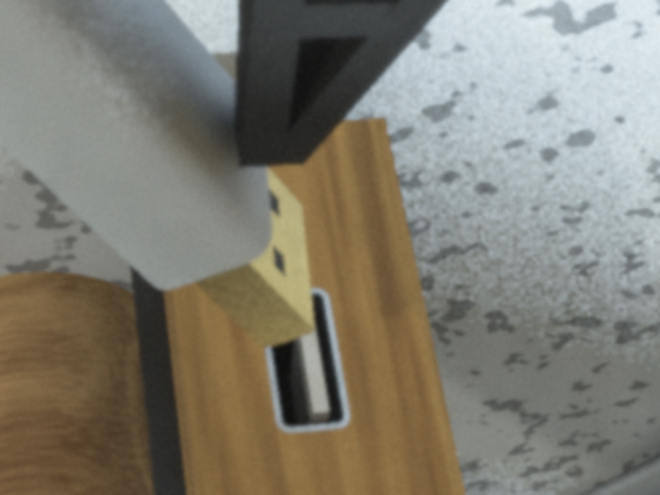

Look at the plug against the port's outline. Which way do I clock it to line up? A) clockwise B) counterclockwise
B
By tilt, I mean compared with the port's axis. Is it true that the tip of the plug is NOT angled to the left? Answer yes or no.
yes
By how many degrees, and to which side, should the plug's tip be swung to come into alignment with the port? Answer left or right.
29 degrees, left
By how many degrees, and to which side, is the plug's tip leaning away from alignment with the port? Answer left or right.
29 degrees, right
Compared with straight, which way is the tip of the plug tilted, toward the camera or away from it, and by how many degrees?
Away from the camera, 5°
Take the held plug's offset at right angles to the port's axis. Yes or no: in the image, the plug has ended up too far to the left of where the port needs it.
Yes
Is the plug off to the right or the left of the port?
It's off to the left.
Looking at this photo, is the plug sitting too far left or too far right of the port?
It's sitting too far left.
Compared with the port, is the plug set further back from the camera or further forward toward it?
Further forward
